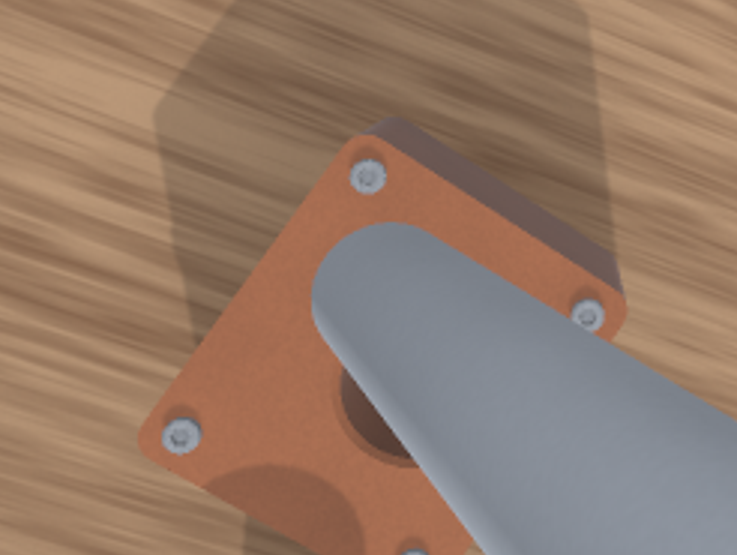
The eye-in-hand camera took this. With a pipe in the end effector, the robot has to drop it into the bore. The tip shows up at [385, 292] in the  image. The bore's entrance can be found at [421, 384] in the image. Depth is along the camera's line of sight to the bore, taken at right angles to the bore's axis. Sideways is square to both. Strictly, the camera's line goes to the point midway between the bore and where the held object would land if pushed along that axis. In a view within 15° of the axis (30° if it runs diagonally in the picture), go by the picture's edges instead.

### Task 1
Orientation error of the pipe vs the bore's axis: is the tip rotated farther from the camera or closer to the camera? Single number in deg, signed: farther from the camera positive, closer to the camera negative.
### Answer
9

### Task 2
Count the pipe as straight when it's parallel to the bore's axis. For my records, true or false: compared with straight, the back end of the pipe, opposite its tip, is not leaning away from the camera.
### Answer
True

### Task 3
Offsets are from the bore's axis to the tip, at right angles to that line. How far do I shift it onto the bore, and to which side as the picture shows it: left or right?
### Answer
10 mm to the right

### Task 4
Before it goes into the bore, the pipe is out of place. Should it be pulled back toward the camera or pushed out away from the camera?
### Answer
Pushed out

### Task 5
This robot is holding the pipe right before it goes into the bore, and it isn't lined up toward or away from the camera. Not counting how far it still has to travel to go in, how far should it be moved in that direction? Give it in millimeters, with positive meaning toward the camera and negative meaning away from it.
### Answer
-16 mm

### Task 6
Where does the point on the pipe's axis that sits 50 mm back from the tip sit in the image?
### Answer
[497, 393]

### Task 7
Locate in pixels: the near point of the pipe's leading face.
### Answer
[414, 226]

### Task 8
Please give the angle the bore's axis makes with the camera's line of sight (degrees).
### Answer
18°

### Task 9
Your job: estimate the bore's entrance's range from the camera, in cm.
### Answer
19.2 cm

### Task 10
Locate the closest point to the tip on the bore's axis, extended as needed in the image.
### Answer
[403, 432]

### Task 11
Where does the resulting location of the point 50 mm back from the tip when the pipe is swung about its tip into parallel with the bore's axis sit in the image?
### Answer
[305, 420]

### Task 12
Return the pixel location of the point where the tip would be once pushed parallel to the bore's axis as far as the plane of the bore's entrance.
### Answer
[406, 260]
